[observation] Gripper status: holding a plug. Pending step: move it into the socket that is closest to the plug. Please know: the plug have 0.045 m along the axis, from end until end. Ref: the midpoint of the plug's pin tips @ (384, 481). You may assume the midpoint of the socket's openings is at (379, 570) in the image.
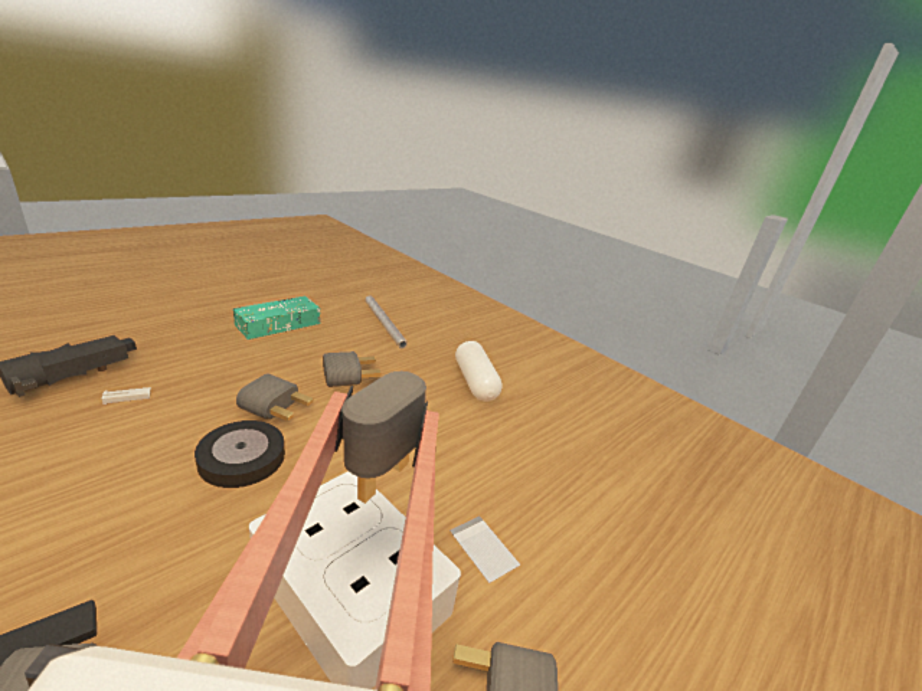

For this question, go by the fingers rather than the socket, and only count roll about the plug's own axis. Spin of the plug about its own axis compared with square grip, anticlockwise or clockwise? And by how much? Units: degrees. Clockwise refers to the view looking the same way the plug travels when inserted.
Clockwise, 29°
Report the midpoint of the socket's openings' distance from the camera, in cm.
24.8 cm
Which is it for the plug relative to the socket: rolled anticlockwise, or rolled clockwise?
Anticlockwise
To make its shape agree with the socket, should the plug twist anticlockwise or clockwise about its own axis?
Clockwise
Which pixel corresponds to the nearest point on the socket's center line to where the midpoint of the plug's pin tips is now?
(385, 484)
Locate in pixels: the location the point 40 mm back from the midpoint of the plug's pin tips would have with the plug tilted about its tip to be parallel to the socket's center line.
(390, 404)
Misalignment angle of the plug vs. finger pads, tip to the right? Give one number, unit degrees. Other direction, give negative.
7
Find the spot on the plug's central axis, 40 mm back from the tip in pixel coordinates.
(386, 403)
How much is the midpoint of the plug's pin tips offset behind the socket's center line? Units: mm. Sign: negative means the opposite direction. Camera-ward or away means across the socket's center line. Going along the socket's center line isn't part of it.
1.8
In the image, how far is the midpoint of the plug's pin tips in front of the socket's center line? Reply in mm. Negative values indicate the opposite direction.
-1.8
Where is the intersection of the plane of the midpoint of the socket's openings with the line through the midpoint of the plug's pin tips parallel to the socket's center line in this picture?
(378, 566)
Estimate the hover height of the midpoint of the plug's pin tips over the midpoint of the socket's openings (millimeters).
55.3 mm
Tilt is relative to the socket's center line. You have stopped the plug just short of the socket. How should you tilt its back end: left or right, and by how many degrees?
Right, 2°
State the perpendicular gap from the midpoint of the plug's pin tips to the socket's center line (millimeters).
2.0 mm
